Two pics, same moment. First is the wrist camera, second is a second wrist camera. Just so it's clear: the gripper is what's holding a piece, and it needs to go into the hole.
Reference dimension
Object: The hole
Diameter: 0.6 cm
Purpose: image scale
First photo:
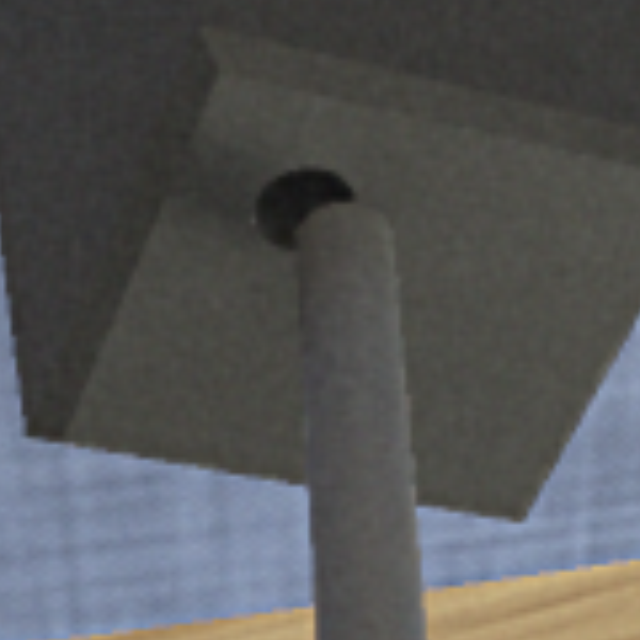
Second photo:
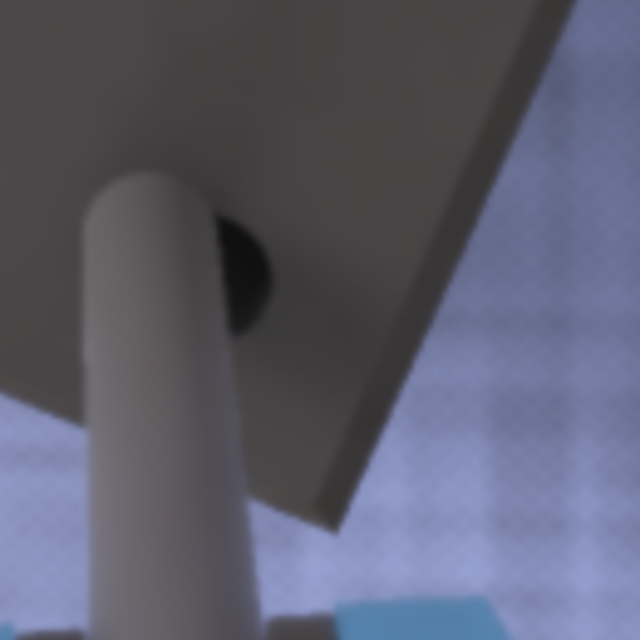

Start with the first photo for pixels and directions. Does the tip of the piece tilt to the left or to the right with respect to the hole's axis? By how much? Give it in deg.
8° right
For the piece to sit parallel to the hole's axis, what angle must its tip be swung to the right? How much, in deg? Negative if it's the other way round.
-8
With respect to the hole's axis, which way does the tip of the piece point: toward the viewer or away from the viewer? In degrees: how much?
1° toward
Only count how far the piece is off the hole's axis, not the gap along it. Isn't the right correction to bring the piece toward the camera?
Yes
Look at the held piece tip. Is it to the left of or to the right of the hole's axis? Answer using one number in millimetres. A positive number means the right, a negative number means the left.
1.7
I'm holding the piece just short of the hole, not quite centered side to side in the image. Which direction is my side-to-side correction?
Leftward.
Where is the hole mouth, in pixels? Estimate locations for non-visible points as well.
(304,209)
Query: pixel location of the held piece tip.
(343,239)
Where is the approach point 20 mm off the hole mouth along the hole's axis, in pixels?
(368,440)
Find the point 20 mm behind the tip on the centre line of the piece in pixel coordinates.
(361,489)
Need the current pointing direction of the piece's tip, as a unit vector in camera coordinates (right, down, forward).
[-0.01, -0.65, 0.76]
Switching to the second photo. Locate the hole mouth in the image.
(202,278)
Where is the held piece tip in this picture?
(149,236)
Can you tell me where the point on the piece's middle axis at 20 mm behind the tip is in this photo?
(161,407)
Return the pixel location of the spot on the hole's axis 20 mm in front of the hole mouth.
(151,479)
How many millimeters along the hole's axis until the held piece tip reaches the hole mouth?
0.6 mm
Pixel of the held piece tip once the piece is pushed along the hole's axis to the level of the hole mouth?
(151,231)
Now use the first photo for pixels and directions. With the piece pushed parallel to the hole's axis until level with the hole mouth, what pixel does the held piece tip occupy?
(342,233)
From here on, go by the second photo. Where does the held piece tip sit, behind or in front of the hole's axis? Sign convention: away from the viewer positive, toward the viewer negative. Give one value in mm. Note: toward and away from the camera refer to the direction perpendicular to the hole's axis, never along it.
-1.4
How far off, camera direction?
1.4 mm too close to the camera.
